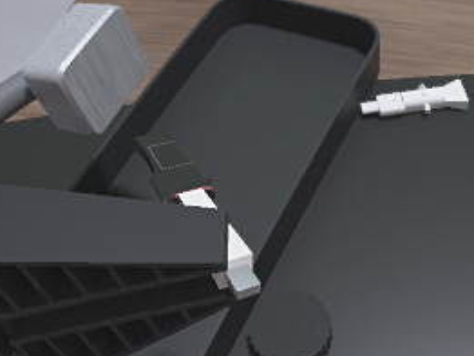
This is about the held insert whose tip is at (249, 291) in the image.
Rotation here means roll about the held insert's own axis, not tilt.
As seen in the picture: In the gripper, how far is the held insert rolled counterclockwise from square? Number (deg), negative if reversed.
-19.8
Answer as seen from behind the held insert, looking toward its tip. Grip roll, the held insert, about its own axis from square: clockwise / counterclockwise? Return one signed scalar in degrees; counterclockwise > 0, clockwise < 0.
19.8
